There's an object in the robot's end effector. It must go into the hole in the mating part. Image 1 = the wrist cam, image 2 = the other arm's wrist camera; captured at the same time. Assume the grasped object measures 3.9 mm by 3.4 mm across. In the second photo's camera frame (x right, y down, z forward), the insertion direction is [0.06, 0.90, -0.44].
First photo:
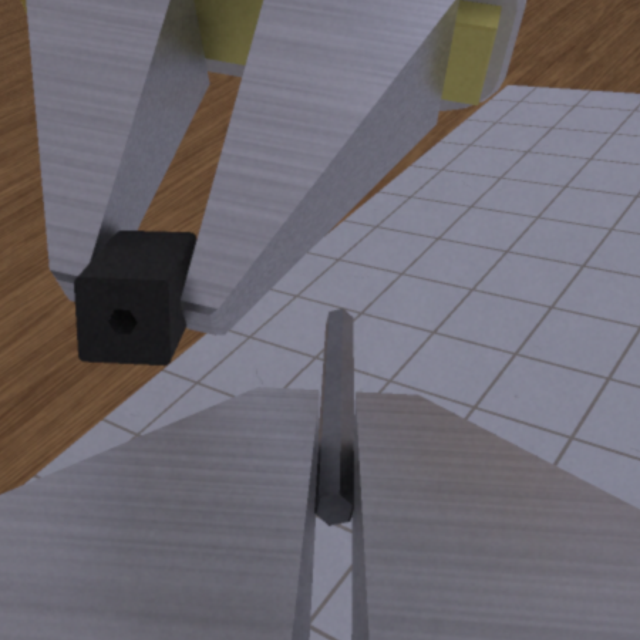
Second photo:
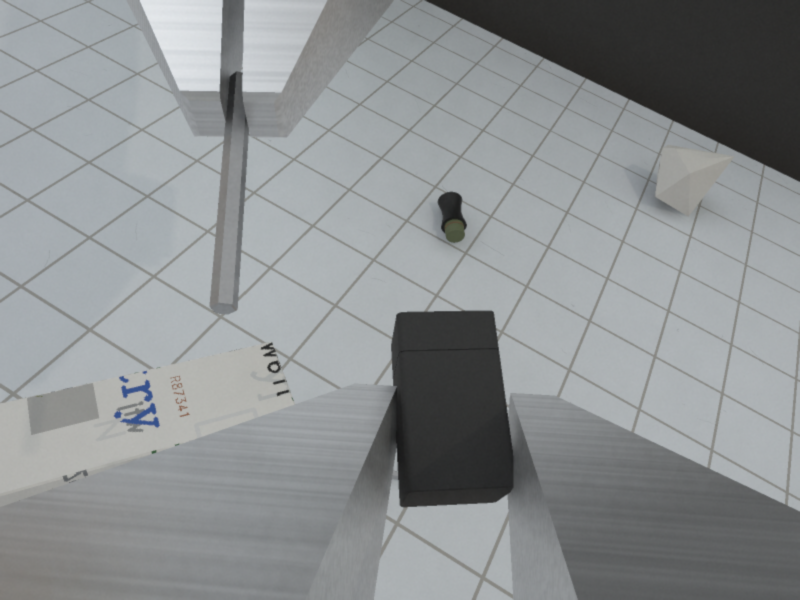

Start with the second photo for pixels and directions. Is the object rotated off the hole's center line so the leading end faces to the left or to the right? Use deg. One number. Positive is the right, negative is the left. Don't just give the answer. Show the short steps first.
Leading end at (223, 309)
30 mm back along its center line: (235, 143)
If it were straight, that would be at (236, 142)
The difference has a component of 0.1 px to the left
At about 6.3 px/mm, that's 0.1 / 6.3 = 0.0 mm
Its rear end leans asin(0.0 / 30) = 0° that way
So: 0

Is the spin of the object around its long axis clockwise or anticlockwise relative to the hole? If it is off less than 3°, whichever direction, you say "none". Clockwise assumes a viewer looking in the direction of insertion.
anticlockwise

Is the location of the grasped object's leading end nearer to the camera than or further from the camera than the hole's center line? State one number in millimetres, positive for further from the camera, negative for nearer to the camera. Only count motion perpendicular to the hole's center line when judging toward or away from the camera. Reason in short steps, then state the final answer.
The second photo: leading end at (223, 309), hole at (439, 330)
The first photo: leading end at (339, 320), hole at (122, 321)
Let g be the gap along the axis, d the offset away from the second photo's camera, and s the offset to the right in the second photo
s ≈ -31.1 mm
In the second photo it looks 5.6 mm out along the axis: 0.92 g - 0.38 d - 0.07 s = 5.6
In the first photo it looks -15.8 mm out along the axis: 0.45 g + 0.75 d + 0.49 s = -15.8
Solving: g = 2.7 mm, d = -2.4 mm
So: -2.4
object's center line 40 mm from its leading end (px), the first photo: (335, 483)
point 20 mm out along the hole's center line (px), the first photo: (82, 384)
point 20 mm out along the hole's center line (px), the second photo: (429, 216)
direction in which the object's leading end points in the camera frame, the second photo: [0.06, 0.90, -0.44]
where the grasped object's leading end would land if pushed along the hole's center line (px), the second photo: (222, 327)
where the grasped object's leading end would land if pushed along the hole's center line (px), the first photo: (339, 313)
